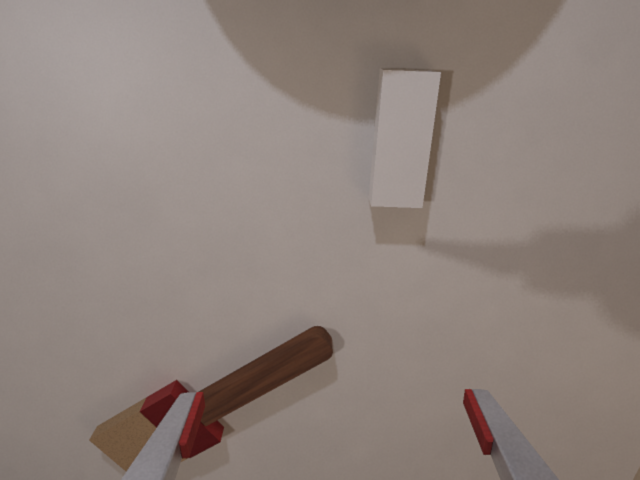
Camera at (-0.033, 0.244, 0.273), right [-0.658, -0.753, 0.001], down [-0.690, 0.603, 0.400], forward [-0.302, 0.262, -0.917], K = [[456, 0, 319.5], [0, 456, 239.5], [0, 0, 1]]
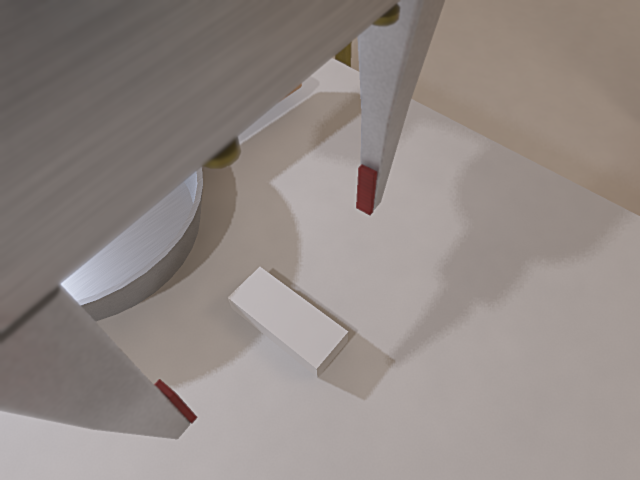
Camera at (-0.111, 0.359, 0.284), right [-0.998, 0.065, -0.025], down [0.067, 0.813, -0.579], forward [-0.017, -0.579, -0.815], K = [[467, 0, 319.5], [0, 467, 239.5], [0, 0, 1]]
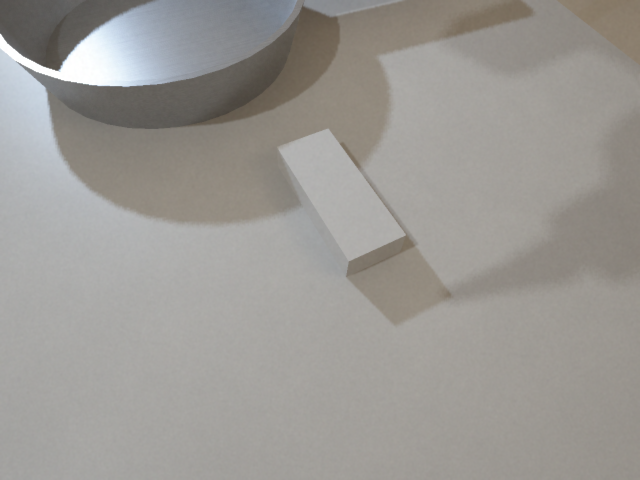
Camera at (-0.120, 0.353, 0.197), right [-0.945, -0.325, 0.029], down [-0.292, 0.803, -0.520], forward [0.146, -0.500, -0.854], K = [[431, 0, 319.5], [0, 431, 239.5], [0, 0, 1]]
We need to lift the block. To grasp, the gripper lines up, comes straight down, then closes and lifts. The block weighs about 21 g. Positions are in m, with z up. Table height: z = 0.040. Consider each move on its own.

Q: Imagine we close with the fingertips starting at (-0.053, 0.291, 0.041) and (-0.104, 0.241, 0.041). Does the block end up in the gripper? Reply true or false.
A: false

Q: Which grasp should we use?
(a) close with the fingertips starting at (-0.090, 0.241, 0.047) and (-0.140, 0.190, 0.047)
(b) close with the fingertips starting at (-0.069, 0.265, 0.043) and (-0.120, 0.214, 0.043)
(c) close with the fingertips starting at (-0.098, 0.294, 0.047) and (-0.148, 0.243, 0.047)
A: (b)

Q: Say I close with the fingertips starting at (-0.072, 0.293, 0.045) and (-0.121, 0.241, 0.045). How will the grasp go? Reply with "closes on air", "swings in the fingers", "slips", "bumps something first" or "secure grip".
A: secure grip

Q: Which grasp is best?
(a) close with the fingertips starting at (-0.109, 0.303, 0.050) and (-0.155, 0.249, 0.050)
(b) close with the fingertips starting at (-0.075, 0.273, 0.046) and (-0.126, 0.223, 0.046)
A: (b)

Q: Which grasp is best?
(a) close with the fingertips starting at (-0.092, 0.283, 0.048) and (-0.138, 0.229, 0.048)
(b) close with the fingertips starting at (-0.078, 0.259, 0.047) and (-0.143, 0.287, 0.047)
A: (a)

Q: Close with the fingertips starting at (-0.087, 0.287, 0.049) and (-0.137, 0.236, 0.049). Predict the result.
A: It's held firmly, and lifts cleanly.

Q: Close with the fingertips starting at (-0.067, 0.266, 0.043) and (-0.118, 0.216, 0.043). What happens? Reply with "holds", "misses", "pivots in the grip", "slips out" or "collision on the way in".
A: holds
